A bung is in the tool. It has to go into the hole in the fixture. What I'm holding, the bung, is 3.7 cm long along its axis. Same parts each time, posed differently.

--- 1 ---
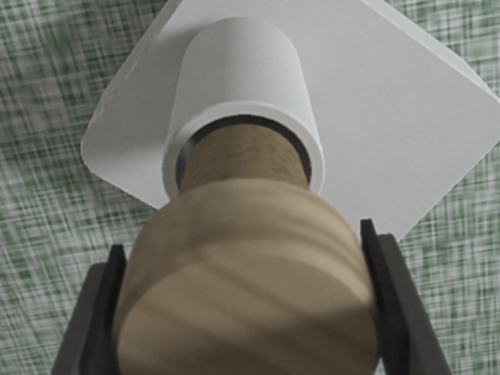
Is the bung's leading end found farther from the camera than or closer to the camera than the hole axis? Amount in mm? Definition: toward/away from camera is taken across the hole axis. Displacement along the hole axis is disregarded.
0.0 mm
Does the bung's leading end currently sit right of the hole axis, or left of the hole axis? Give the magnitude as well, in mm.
0.0 mm
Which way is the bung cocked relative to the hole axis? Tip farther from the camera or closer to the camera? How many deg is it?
0°

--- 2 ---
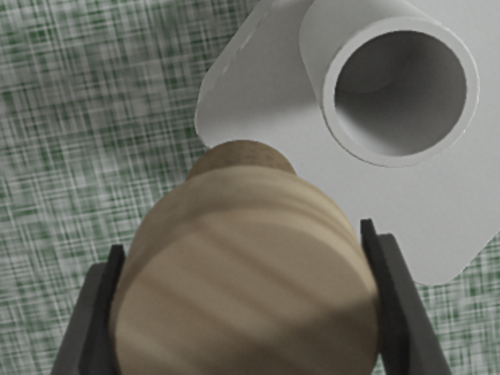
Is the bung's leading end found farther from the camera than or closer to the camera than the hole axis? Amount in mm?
farther, 6.9 mm
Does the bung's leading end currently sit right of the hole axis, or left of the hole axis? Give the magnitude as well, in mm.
left, 32.4 mm
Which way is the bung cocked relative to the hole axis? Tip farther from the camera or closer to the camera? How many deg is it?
farther, 1°

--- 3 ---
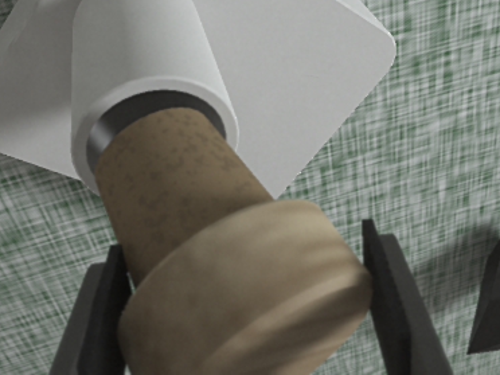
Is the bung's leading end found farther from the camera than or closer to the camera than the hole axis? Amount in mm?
closer, 2.5 mm
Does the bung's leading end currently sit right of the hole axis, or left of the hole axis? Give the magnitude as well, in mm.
left, 0.7 mm
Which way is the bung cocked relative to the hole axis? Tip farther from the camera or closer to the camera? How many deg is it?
closer, 13°

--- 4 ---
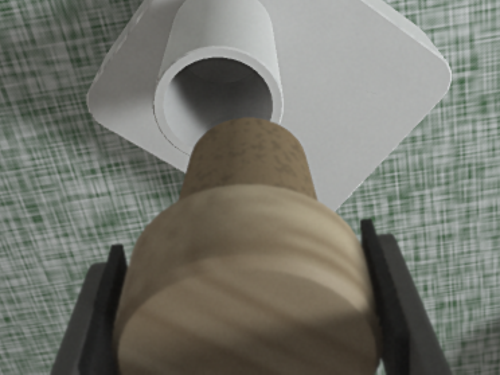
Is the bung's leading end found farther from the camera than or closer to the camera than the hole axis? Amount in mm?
closer, 3.5 mm
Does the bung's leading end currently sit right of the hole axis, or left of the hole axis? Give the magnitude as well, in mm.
right, 6.0 mm
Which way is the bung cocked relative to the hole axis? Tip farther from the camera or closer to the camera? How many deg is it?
closer, 3°

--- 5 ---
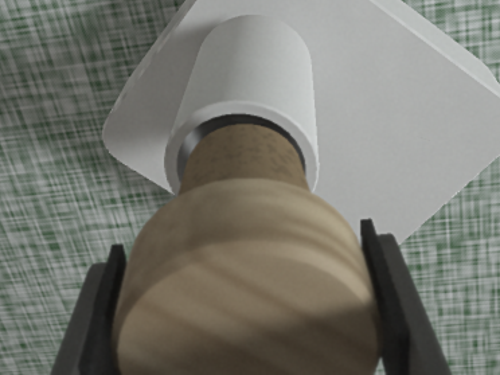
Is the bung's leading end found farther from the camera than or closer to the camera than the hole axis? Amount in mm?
closer, 2.6 mm
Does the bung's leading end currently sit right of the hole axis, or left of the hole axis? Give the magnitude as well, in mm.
right, 0.6 mm
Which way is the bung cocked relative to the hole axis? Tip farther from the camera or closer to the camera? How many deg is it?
farther, 2°

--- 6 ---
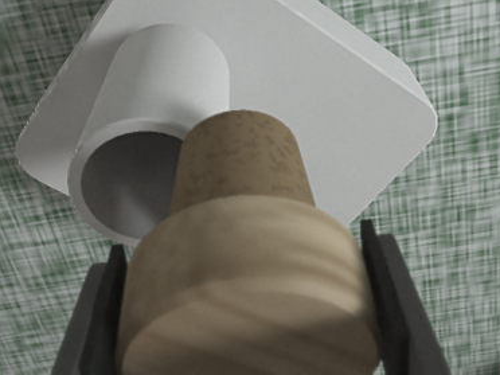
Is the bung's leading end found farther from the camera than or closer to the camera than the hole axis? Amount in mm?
closer, 9.4 mm
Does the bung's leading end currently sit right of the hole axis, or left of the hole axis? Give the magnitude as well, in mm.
right, 15.4 mm
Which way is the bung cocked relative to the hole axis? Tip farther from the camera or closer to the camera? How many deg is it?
closer, 8°

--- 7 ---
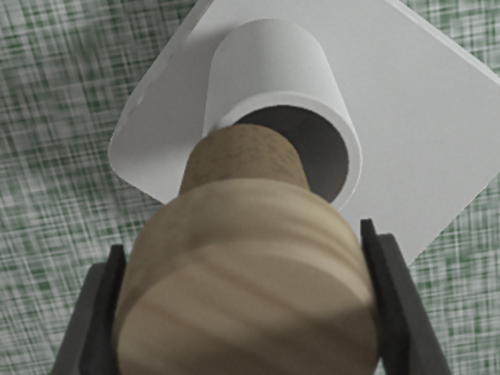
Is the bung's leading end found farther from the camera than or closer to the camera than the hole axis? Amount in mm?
farther, 0.7 mm
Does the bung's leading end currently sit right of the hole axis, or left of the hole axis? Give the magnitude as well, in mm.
left, 6.7 mm
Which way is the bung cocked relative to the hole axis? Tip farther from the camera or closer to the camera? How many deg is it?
closer, 3°

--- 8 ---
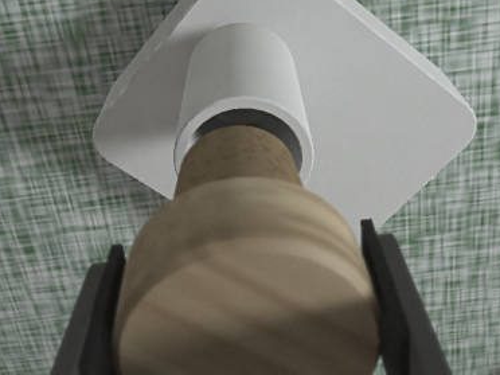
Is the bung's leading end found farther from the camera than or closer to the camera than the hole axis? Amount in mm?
closer, 6.8 mm
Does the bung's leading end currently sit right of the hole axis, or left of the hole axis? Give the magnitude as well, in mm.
left, 1.2 mm
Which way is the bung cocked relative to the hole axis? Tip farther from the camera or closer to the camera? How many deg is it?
farther, 1°
